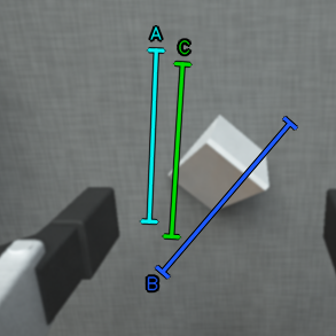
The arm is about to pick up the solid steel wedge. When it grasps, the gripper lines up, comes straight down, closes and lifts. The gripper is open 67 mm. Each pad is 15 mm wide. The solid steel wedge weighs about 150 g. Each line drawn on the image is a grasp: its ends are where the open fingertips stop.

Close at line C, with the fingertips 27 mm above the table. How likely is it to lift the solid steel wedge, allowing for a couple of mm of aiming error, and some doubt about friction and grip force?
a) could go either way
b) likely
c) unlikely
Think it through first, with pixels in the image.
Open fingertips: [171, 236] and [182, 64]
Way in: clear.
The fingers overlap it by 3 mm from their tips.
They meet a corner or a slope.
That's too steep for friction to hold.
Answer: c
